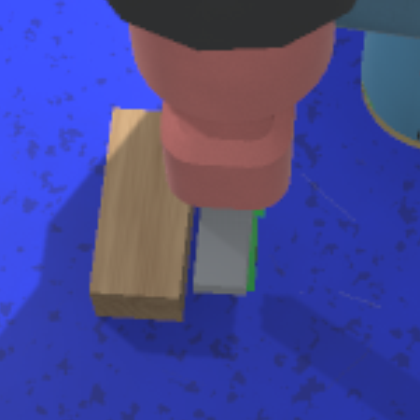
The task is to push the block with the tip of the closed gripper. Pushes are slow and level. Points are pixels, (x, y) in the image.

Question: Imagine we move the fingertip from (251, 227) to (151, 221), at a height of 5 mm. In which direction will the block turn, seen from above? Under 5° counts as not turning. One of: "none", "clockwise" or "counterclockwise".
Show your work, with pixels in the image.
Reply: In the image, it goes mostly left.
The center of mass is at (147, 213). Projected to the push's height, it's at (149, 221).
The push's line passes through the center of mass.
Pushing left, through the center of mass, slides it with almost no turn.
Answer: none
